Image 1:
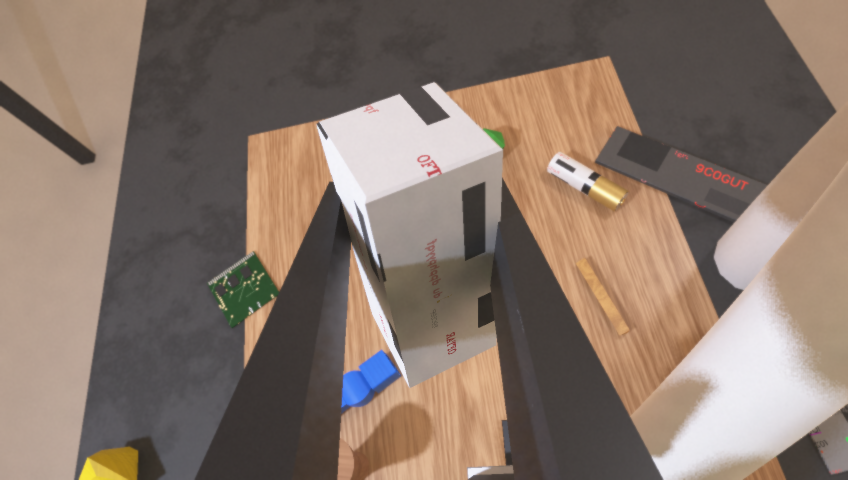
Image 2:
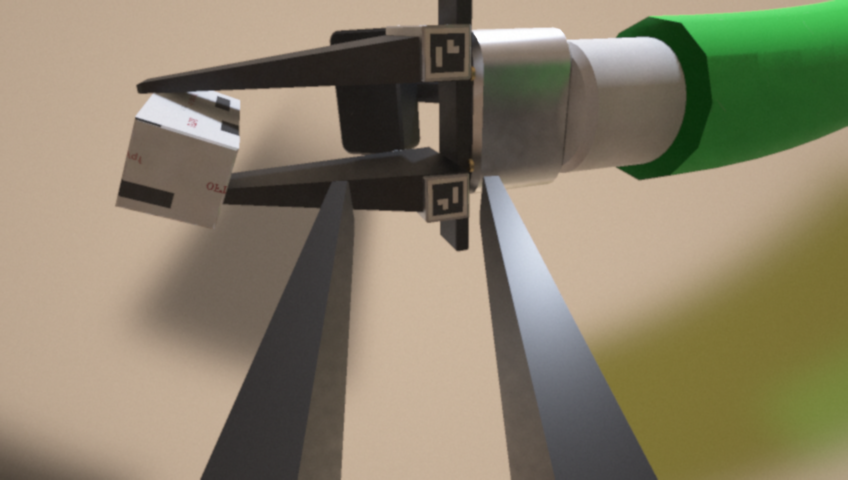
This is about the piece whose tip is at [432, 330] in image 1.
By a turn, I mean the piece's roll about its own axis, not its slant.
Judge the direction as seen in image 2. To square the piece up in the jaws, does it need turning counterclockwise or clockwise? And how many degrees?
counterclockwise, 24°

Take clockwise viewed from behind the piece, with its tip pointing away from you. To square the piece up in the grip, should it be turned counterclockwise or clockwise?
clockwise

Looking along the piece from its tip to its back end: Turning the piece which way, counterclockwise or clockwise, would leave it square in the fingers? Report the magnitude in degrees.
counterclockwise, 24°
